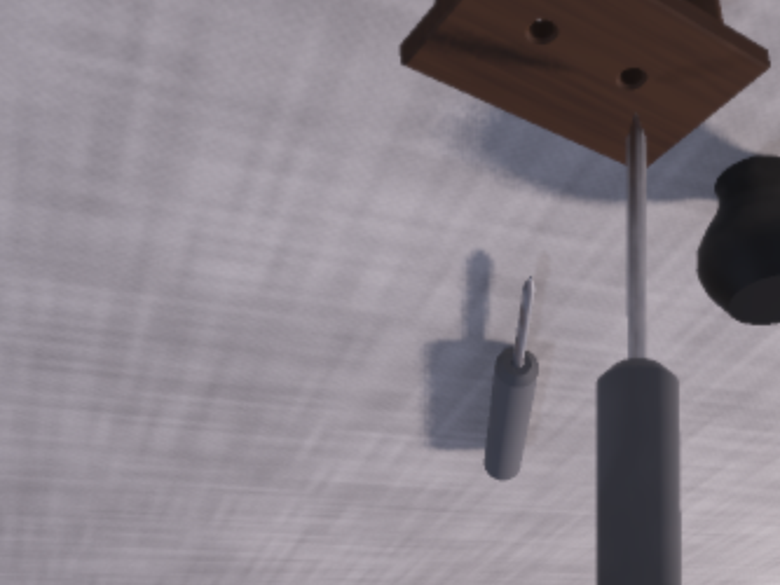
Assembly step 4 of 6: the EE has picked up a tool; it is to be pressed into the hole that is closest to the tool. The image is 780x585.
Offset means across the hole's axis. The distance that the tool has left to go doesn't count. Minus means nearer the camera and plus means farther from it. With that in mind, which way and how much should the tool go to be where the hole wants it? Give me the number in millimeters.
-1 mm
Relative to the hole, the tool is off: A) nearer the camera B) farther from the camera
B
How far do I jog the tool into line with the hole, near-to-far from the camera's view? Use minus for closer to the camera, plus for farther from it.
-1 mm
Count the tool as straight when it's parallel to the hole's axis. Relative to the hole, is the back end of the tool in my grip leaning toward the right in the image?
No
